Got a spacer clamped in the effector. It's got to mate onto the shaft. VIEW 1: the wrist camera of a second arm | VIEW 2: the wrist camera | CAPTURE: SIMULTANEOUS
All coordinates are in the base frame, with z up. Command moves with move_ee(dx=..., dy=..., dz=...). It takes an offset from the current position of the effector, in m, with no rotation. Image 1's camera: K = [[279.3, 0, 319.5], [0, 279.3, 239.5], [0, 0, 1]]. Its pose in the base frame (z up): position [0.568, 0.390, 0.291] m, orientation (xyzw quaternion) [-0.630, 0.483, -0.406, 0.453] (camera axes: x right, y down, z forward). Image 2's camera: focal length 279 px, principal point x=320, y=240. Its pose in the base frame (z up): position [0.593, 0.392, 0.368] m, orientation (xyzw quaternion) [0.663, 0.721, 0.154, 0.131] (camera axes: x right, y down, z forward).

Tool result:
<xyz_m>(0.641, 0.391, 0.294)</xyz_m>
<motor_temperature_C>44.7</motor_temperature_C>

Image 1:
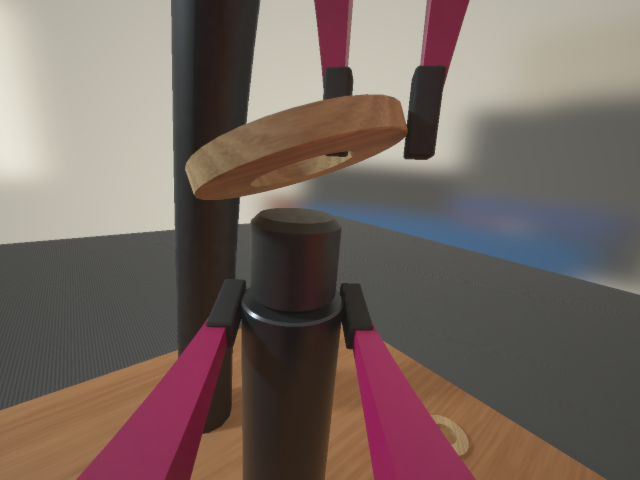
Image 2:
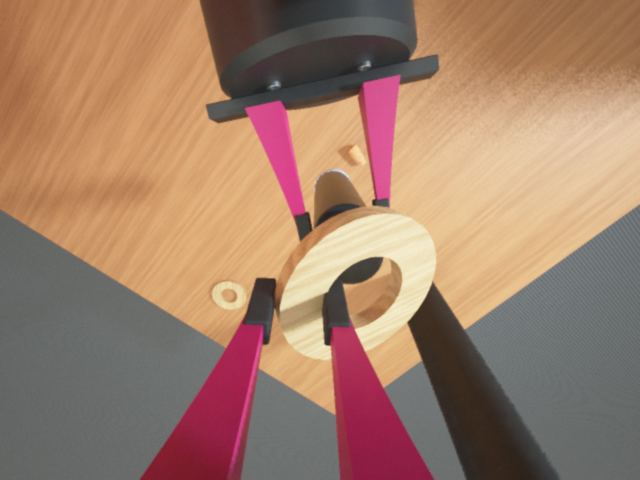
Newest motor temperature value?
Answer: 44.7 C
